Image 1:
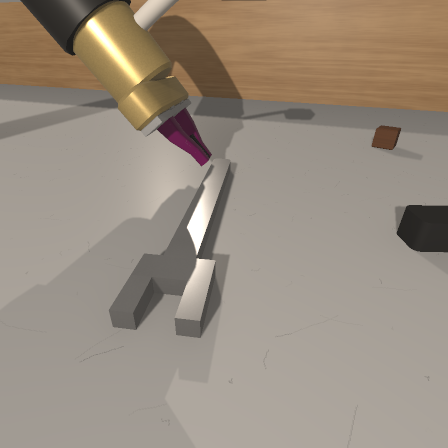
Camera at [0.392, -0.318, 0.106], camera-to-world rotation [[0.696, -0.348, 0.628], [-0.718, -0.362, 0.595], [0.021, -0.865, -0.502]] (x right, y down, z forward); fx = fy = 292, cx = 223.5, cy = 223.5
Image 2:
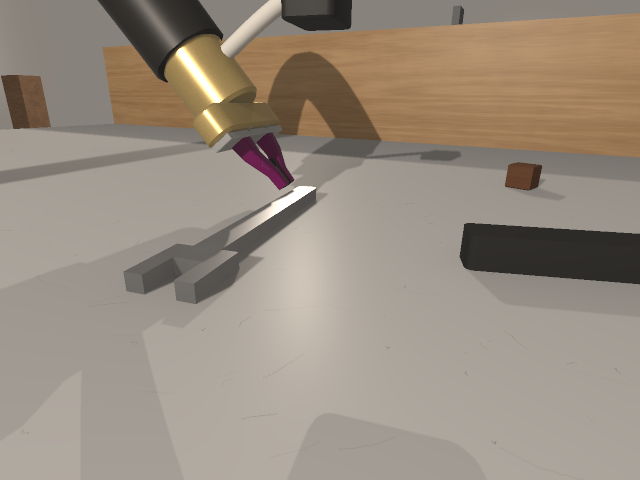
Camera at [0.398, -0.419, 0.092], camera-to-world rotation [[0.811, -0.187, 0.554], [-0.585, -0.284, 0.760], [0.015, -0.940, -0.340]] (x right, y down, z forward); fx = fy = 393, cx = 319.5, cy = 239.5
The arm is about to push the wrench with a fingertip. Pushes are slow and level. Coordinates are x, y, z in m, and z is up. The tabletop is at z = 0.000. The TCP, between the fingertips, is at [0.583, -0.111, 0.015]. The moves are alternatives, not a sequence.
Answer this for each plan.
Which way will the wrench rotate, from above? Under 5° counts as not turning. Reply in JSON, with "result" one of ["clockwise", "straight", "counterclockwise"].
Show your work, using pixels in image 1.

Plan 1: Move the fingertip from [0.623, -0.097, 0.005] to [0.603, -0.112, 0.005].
Center of mass: [200, 216]
Path: [224, 158] to [221, 165]
The line of the push goes through the center of mass.
That leaves almost no lever to turn it.
Answer: {"result": "straight"}

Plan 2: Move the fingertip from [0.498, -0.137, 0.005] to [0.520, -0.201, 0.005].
Center of mass: [200, 216]
Path: [148, 204] to [228, 225]
Looking along the push, its line passes 0.002 m right of the center of mass.
That leaves almost no lever to turn it.
Answer: {"result": "straight"}
